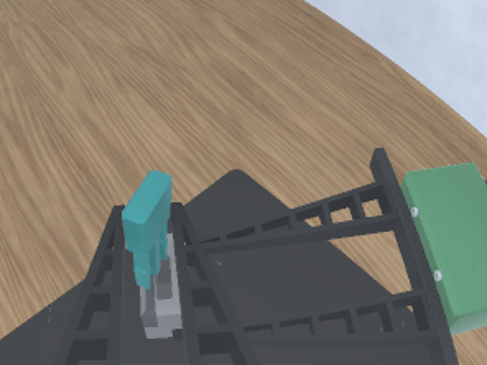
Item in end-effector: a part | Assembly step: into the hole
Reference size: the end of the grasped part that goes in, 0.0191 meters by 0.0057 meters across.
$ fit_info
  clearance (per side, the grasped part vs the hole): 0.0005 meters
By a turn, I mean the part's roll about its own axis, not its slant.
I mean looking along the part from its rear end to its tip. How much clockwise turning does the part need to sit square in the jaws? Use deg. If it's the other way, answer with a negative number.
-28.7
